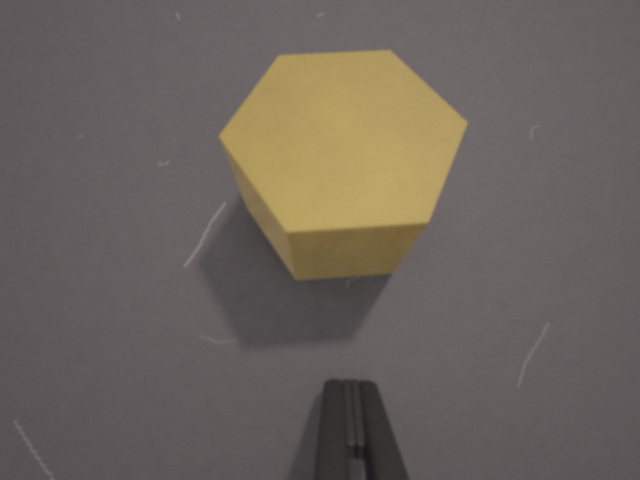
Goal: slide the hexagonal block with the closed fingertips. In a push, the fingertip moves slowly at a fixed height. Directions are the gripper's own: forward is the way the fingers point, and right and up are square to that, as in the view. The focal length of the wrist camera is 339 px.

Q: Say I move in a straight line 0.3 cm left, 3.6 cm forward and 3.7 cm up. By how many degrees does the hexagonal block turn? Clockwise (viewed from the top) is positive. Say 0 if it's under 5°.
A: 0
